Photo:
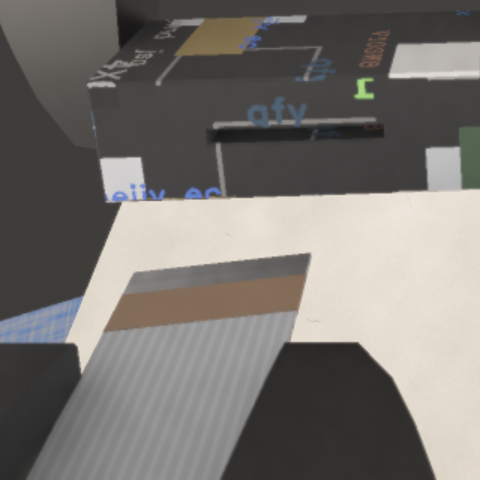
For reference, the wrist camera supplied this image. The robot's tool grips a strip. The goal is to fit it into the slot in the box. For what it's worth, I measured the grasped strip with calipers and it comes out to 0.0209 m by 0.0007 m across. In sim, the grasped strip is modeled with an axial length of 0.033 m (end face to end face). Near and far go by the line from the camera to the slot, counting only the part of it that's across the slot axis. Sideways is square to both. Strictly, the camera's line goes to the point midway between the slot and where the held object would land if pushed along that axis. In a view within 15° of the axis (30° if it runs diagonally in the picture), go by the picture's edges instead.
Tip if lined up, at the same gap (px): (275, 181)
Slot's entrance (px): (296, 134)
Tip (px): (223, 264)
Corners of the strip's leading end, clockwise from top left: (135, 271), (309, 252), (310, 257), (136, 276)
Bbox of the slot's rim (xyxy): [207, 125, 384, 144]
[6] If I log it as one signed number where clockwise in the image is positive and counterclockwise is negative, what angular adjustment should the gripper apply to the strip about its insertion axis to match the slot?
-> 4°
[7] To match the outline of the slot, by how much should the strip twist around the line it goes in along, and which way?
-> Clockwise, 4°.
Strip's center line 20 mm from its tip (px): (173, 392)
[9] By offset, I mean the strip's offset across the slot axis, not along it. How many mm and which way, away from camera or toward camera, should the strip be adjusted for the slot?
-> 12.8 mm toward the camera.
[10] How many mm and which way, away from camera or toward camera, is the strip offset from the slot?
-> 12.8 mm away from the camera.
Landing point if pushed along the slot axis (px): (248, 211)
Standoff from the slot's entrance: 11.6 mm
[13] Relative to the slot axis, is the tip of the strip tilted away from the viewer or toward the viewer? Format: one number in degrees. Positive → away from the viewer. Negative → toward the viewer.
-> -1
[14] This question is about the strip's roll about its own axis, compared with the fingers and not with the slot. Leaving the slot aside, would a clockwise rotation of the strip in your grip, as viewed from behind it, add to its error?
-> No
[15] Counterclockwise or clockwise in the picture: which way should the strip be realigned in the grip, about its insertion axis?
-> clockwise
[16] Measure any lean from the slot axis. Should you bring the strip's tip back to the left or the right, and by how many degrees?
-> The right, 3°
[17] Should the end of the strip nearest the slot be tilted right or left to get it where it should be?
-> right
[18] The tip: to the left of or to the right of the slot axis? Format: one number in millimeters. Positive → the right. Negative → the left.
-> -1.5
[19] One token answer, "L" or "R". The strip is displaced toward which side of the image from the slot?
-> L
